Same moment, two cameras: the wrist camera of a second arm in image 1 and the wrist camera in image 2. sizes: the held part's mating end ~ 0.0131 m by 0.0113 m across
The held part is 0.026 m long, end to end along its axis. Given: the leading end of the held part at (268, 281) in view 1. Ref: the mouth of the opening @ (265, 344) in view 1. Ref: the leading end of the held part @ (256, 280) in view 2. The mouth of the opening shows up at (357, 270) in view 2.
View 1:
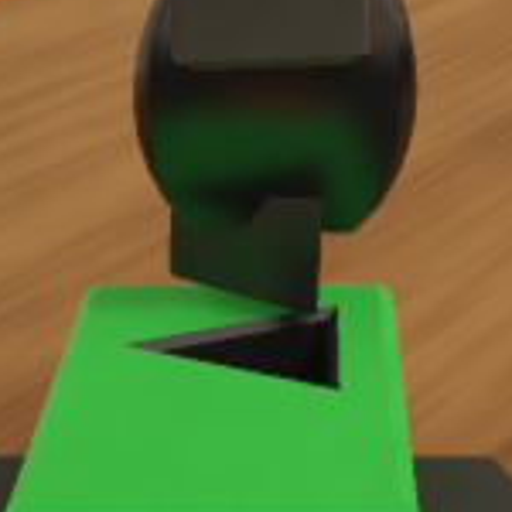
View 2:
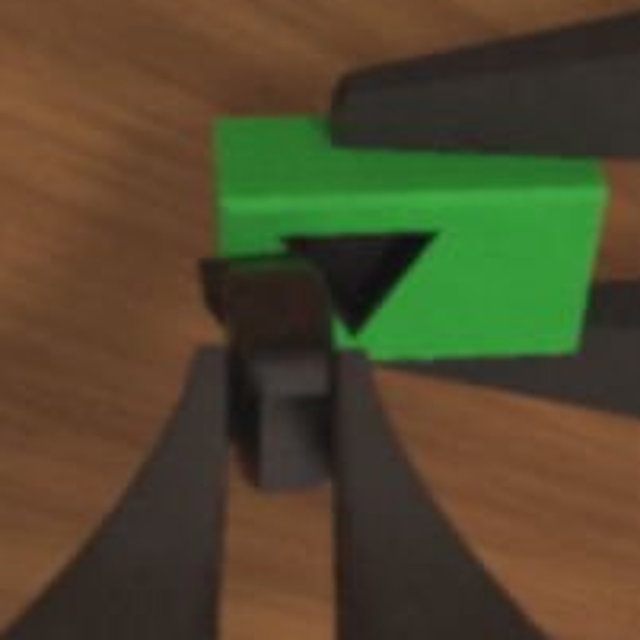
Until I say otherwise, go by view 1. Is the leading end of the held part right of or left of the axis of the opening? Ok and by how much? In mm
0 mm

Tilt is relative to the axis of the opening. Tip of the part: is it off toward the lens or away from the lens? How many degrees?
Away from the lens, 5°

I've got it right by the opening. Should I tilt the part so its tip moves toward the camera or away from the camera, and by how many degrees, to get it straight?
Tip toward the camera, 5°

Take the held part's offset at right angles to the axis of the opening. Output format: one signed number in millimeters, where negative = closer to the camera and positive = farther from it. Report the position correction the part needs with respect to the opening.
-11

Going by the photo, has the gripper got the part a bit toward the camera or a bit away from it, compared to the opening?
A bit away from the camera, 11 mm.

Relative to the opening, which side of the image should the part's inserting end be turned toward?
Right
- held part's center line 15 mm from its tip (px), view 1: (275, 92)
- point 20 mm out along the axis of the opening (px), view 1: (263, 67)
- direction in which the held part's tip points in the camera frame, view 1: [-0.05, 0.94, 0.35]
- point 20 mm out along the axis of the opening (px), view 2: (377, 396)
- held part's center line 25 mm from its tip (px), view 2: (292, 435)
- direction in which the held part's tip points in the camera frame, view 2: [-0.16, -0.65, 0.75]
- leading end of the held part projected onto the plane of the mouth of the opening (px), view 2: (256, 274)
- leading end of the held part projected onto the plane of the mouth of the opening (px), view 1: (268, 295)

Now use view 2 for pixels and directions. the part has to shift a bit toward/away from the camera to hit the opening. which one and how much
away, 1 mm

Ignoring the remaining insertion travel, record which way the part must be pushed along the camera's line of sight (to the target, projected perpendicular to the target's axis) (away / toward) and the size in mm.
Away, 1 mm
